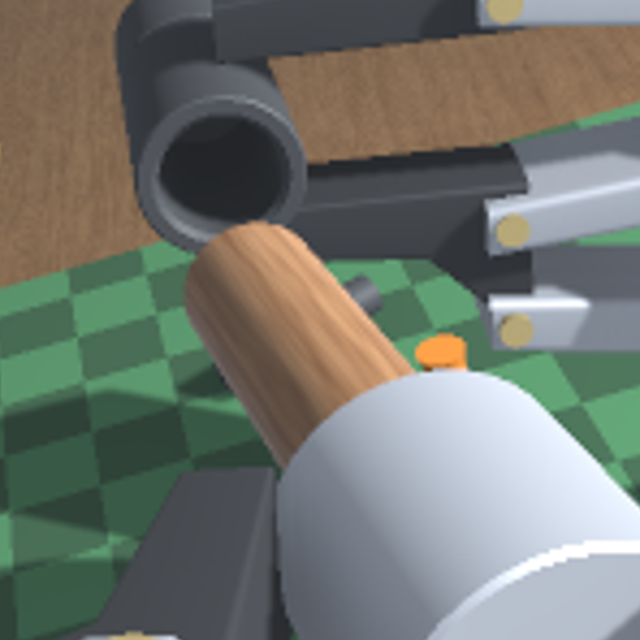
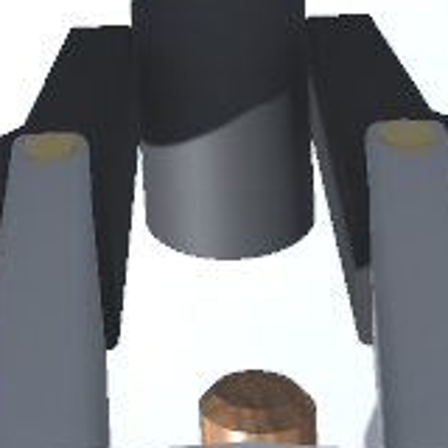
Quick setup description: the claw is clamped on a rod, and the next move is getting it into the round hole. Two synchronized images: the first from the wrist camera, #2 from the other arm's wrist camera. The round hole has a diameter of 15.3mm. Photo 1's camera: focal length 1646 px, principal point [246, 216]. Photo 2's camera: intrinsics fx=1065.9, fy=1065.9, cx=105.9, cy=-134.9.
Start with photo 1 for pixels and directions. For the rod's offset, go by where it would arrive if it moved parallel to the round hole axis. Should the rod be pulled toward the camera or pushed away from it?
pulled
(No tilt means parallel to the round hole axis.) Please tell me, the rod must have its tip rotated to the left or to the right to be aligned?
To the right.
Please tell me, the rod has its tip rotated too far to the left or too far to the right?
Too far to the left.
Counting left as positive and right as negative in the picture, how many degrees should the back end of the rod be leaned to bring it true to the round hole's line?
10°
